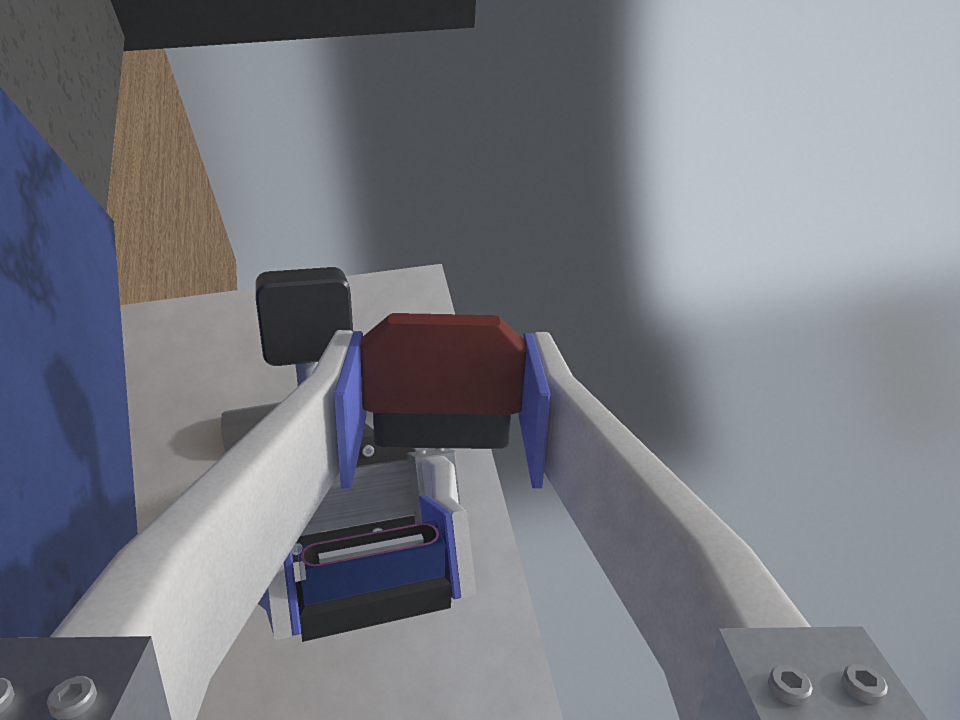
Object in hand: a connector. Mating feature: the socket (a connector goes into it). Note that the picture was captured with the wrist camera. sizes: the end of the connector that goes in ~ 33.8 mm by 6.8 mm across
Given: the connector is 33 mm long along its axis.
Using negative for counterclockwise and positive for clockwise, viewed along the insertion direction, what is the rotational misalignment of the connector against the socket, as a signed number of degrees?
+16°
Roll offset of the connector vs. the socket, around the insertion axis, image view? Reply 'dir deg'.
cw 16
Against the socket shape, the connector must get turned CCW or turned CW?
CCW
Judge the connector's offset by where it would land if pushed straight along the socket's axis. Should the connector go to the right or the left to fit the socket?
It should go to the left.
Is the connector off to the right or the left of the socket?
It's off to the right.
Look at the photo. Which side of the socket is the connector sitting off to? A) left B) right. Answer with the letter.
B
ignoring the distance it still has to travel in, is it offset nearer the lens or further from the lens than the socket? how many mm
further from the lens, 4.2 mm
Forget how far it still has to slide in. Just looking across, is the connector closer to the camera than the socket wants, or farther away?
farther away
